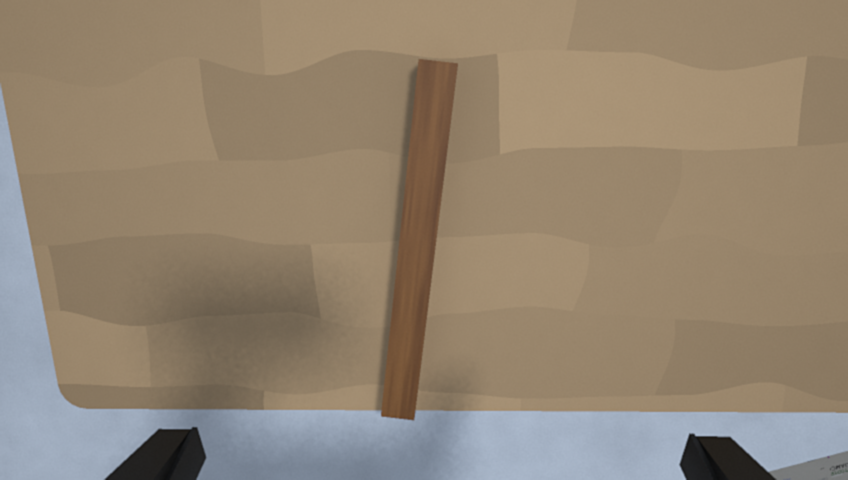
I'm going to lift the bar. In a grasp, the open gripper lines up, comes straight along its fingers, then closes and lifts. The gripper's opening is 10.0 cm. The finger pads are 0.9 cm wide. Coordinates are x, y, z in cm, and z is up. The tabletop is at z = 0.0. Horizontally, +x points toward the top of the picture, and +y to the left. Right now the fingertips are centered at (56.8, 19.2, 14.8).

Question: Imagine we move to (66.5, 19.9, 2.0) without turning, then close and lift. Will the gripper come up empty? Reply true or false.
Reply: true

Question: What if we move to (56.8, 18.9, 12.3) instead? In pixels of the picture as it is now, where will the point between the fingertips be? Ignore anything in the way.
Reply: (453, 384)

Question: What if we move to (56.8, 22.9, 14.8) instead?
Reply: (264, 442)

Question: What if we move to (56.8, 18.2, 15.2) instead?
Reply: (493, 457)
